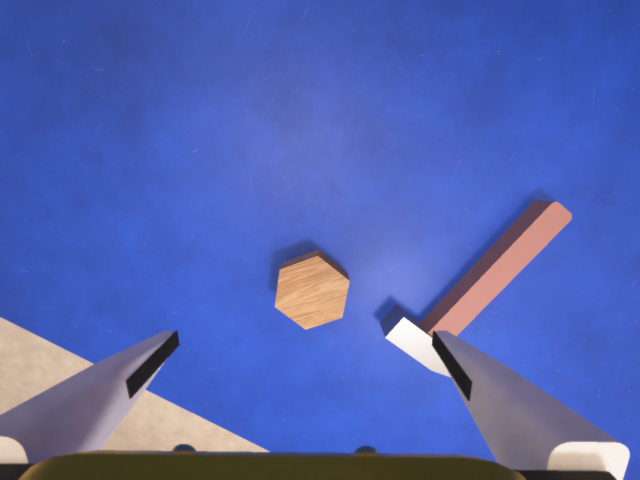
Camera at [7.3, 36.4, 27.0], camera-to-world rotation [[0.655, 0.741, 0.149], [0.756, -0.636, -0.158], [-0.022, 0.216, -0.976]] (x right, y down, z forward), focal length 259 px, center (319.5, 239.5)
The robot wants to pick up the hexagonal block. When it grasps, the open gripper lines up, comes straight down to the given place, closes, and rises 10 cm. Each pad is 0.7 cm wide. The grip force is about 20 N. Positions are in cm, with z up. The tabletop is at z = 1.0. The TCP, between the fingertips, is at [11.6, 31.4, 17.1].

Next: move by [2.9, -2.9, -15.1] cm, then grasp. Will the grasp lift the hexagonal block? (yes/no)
yes

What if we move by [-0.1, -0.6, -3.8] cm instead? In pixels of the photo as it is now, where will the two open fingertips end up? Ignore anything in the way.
[206, 303] and [395, 303]

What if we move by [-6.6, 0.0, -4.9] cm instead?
[141, 210] and [329, 208]

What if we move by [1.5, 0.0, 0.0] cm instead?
[204, 361] and [453, 362]

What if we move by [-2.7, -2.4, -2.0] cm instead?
[130, 305] and [344, 304]

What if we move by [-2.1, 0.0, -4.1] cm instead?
[191, 271] and [381, 270]

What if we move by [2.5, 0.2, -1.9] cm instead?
[236, 347] and [449, 347]

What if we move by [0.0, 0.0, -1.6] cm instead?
[197, 318] and [418, 318]

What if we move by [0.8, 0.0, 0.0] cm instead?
[192, 350] and [443, 351]
